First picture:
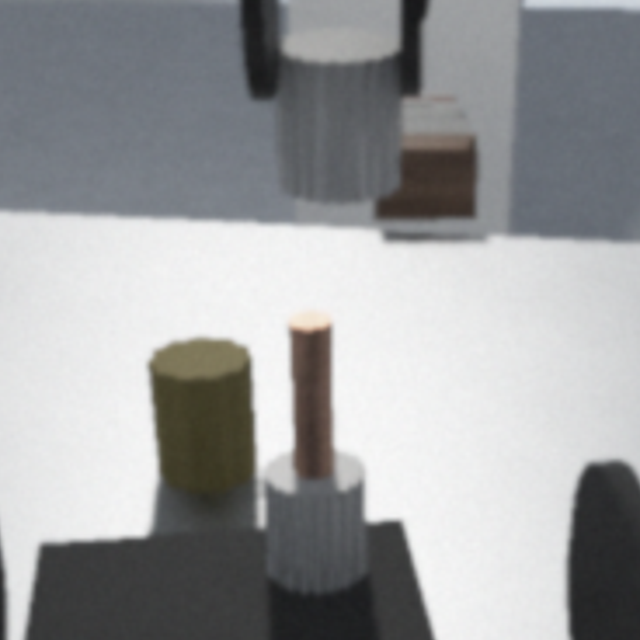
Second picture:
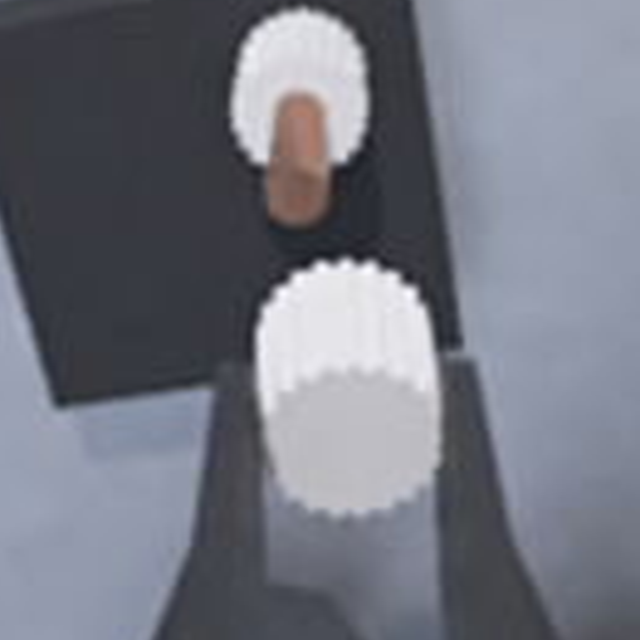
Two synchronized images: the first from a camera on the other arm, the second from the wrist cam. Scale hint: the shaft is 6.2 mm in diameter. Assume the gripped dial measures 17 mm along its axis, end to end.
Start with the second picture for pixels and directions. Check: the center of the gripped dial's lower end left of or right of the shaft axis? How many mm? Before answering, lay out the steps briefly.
Leading end at [343, 335], shaft at [296, 195]
Gap along the axis ≈ 20.0 mm
Pushed straight on, it lands at [341, 239]
Its miss has a component of 45.6 px right
Scale that way ≈ 10.0 px/mm
Offset = 45.6 / 10.0 = 4.6 mm
So: 4.6 mm right
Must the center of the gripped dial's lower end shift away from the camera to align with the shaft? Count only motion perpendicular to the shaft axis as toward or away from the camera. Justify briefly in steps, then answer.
The second picture: leading end at [343, 335], shaft at [296, 195]
The first picture: leading end at [338, 182], shaft at [310, 318]
Let g be the gap along the axis, d the offset away from the second picture's camera, and s the offset to the right in the second picture
s ≈ 4.6 mm
In the second picture it looks 12.2 mm out along the axis: 0.4 g + 0.92 d - 0.04 s = 12.2
In the first picture it looks 16.5 mm out along the axis: 0.92 g - 0.38 d - 0.04 s = 16.5
Solving: g = 20.1 mm, d = 4.7 mm
So: no
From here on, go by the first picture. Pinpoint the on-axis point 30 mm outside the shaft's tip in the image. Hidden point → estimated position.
[303, 90]
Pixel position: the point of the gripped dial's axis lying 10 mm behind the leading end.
[339, 101]
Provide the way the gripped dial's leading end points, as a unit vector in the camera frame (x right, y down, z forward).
[0.02, 0.81, 0.58]
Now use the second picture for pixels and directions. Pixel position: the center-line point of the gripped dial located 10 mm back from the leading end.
[348, 398]
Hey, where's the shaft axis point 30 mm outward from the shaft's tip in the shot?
[290, 342]
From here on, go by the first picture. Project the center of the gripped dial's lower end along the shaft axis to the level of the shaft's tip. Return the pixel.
[341, 333]
